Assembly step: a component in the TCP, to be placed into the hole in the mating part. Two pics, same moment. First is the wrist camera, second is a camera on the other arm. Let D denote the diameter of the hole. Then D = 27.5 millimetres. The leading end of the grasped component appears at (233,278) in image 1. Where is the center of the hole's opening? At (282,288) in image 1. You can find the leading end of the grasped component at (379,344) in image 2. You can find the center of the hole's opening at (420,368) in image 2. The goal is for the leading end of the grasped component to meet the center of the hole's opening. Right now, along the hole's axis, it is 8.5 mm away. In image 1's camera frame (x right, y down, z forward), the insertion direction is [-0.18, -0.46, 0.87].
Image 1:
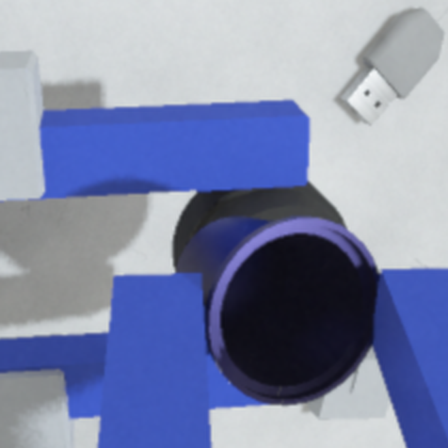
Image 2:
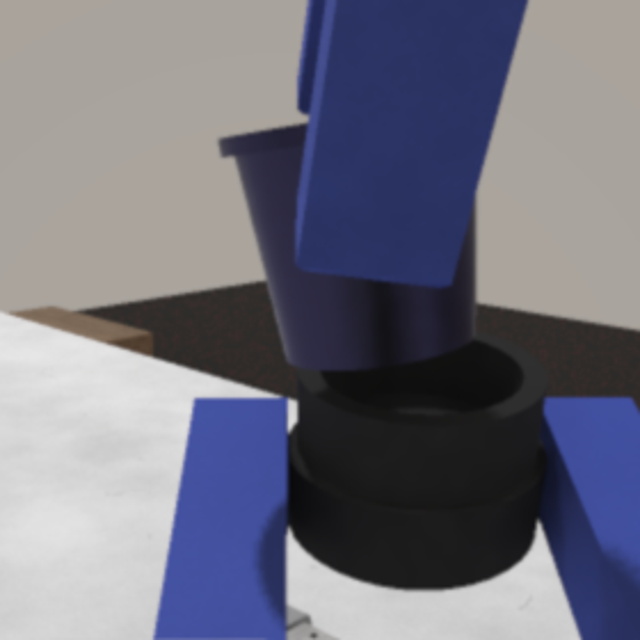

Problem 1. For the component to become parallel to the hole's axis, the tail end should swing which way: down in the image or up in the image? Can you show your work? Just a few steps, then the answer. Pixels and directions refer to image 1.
Leading end at (233,278)
20 mm back along its center line: (282,305)
If it were straight, that would be at (261,326)
The difference has a component of 17.6 px up in the image
At about 5.59 px/mm, that's 17.6 / 5.59 = 3.1 mm
Its tail end leans asin(3.1 / 20) = 9° that way, so its leading end points down in the image
Answer: down
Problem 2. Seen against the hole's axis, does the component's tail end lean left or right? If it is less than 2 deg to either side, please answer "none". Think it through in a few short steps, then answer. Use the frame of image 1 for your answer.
Leading end at (233,278)
20 mm back along its center line: (282,305)
If it were straight, that would be at (261,326)
The difference has a component of 21.6 px right
At about 6.02 px/mm, that's 21.6 / 6.02 = 3.6 mm
Its tail end leans asin(3.6 / 20) = 10° that way, so its leading end points left
Answer: right
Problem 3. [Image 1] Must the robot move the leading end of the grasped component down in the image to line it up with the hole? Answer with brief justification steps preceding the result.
Leading end at (233,278), hole at (282,288)
Gap along the axis ≈ 8.5 mm
Pushed straight in, it lands at (223,260)
Its miss has a component of 31.8 px up in the image
Scale that way ≈ 4.78 px/mm
Offset = 31.8 / 4.78 = 6.7 mm
Answer: yes
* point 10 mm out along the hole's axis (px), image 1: (297,309)
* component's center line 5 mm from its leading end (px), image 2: (374,303)
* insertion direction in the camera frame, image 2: [0.00, 0.87, 0.50]
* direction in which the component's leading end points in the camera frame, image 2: [0.15, 0.93, 0.32]
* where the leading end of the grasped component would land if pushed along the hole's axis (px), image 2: (376,408)
